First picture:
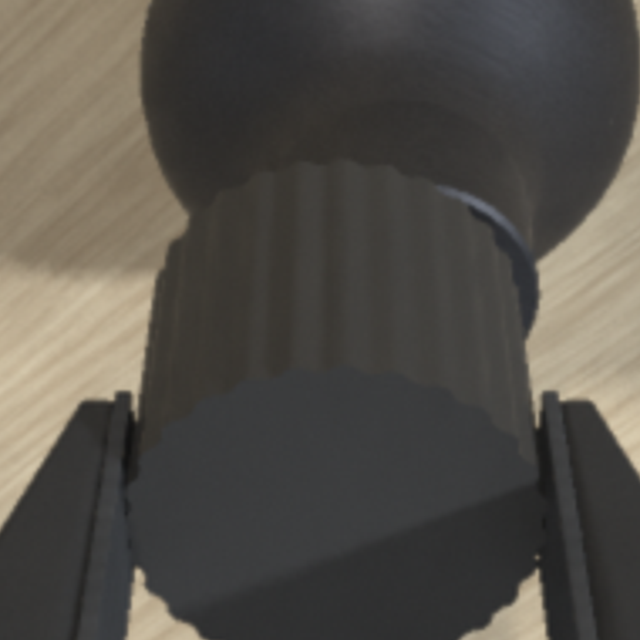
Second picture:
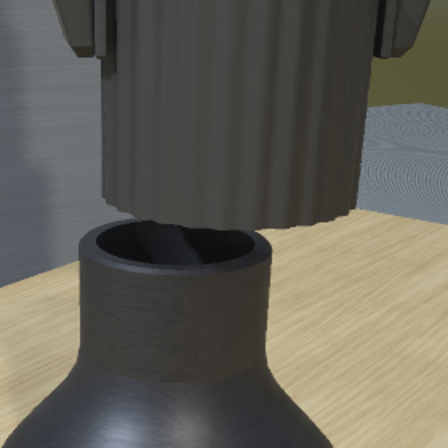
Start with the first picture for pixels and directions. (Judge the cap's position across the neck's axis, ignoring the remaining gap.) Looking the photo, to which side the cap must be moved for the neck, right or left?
Right
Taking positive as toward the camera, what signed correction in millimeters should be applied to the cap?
-4.0 mm
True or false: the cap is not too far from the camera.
True
